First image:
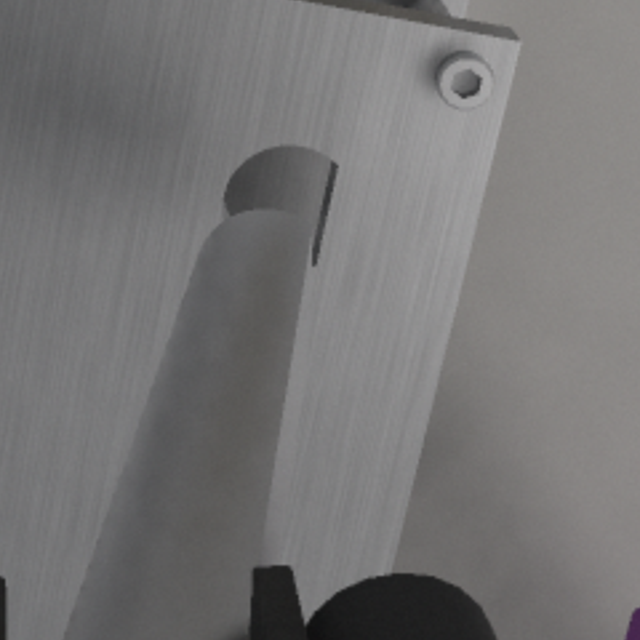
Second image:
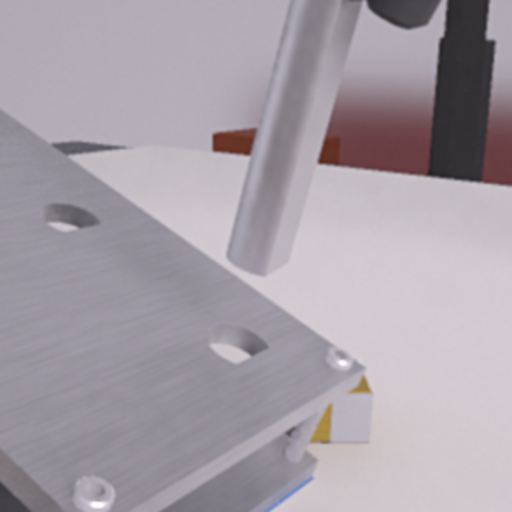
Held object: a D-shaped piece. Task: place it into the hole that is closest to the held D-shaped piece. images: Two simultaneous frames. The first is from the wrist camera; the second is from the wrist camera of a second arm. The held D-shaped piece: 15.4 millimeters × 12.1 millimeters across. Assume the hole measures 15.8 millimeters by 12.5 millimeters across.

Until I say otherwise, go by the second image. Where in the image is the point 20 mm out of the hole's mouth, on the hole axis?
[268, 272]
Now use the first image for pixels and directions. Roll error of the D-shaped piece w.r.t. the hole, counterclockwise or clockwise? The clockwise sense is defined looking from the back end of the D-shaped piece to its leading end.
Counterclockwise
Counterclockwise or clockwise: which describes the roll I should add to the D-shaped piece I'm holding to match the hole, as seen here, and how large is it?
Clockwise, 10°.
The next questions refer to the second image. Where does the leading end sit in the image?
[259, 262]
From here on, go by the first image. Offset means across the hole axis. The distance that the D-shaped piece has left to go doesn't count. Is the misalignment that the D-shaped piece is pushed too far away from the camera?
No
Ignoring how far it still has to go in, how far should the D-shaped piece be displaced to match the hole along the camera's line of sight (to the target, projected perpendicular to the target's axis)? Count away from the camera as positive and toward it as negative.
+1.3 mm
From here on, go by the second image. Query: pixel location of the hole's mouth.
[238, 344]
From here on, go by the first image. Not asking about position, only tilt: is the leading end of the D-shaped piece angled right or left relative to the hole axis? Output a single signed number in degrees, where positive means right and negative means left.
7
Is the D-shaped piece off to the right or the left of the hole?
It's off to the left.
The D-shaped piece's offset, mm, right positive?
-2.9 mm
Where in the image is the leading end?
[268, 279]
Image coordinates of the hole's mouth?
[289, 208]
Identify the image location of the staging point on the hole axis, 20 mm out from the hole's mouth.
[297, 287]
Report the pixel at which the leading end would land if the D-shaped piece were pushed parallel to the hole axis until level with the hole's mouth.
[263, 199]
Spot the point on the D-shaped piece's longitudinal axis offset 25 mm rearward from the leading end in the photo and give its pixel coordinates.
[241, 405]
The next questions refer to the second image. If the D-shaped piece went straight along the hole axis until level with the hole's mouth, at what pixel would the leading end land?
[229, 336]
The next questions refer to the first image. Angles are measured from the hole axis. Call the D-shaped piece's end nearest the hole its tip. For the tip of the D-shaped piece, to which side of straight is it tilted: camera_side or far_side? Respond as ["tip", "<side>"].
["tip", "far_side"]
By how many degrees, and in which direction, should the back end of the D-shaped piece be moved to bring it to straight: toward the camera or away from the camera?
2°, away from the camera
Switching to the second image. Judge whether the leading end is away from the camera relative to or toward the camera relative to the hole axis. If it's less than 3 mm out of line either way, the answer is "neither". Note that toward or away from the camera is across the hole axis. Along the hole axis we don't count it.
neither
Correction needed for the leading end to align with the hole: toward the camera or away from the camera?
Toward
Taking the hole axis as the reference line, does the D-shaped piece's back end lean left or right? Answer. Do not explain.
Left
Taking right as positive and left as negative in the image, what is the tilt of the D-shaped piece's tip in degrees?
6°
